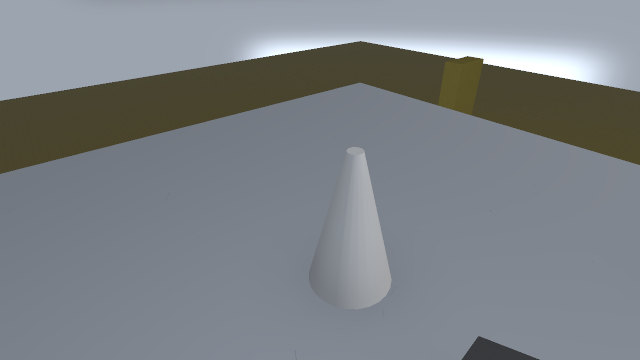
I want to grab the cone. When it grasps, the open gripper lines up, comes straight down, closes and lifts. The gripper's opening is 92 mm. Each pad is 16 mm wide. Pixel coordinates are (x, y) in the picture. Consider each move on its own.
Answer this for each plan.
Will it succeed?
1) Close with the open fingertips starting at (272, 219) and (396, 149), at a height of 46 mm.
No
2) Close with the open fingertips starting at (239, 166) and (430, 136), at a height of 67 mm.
No
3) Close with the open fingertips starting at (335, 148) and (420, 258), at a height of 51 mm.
Yes
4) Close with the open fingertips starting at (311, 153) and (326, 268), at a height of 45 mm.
No
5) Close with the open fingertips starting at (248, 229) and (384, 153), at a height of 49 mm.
No
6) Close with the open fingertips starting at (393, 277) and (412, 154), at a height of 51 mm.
No
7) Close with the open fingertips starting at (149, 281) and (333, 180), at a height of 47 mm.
No
